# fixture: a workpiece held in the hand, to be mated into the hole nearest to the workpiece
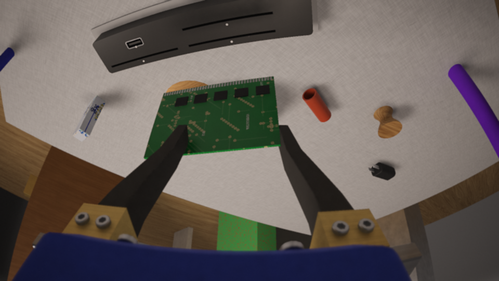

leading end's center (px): (216, 84)
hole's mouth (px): (230, 37)
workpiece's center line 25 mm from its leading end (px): (212, 109)
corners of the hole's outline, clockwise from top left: (189, 44), (273, 30), (274, 32), (190, 46)
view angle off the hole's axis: 30°
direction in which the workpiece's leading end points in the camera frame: [0.00, -0.79, 0.61]
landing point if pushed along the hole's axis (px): (224, 36)
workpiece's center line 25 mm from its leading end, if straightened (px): (211, 109)
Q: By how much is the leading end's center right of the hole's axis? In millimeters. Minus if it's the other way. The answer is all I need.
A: -5.7
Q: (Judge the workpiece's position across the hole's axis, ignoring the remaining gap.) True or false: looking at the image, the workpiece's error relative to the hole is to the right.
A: False
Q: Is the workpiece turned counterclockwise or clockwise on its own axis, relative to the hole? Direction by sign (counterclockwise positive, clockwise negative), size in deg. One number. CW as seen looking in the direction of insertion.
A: -1
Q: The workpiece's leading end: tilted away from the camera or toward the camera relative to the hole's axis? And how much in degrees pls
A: away, 1°
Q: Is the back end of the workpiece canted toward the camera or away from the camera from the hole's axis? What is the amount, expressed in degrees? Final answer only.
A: toward, 1°
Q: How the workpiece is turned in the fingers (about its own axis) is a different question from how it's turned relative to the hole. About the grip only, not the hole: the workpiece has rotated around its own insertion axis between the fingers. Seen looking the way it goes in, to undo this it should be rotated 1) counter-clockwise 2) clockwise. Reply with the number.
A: 2
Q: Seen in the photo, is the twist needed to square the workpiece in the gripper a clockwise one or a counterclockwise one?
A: It's a clockwise twist.
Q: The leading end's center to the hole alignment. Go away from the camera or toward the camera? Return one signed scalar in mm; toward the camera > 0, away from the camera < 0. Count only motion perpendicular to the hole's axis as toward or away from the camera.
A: -0.3
